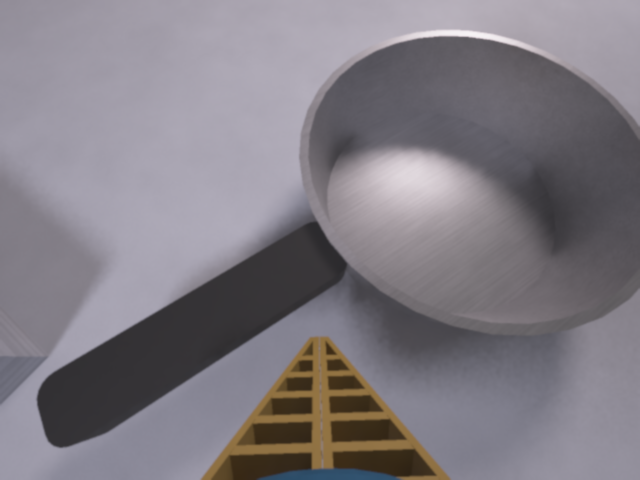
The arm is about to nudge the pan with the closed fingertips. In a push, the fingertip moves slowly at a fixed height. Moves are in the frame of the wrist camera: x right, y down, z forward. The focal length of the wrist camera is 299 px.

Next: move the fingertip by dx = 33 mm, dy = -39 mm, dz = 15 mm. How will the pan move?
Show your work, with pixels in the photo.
The push goes from (319, 350) to (402, 237).
In the photo, it goes mostly up.
The center of mass is at (435, 195). Projected to the push's height, it's at (446, 180).
The push's line passes through the center of mass.
Pushing up, through the center of mass, slides it with almost no turn.
Answer: It slides along with almost no turn.

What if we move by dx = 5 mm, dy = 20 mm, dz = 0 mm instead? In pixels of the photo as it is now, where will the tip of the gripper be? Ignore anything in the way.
(335, 408)

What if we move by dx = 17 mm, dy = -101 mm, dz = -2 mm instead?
(370, 53)

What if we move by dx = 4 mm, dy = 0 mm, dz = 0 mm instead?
(330, 350)

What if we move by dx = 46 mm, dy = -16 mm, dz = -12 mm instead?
(471, 313)
